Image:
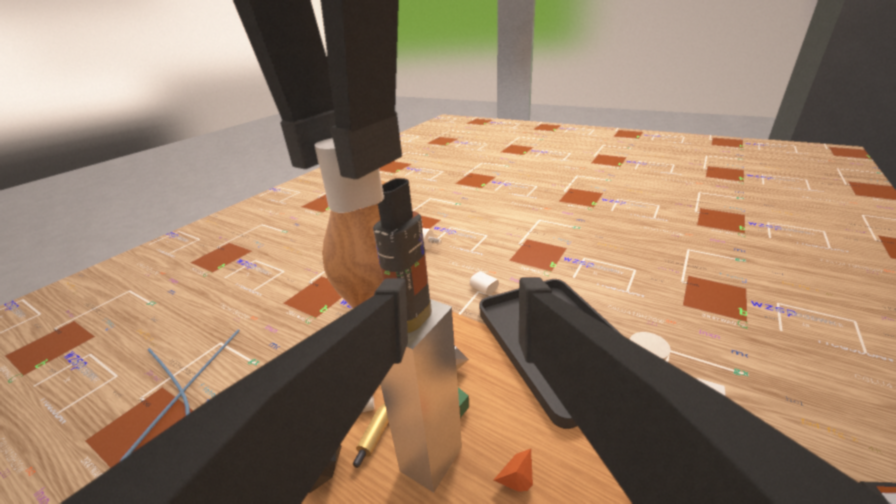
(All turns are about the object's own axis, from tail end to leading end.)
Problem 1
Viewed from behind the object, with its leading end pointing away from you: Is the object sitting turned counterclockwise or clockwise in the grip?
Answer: Clockwise

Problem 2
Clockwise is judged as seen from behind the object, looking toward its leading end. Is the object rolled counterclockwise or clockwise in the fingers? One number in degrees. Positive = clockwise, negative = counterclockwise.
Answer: 23
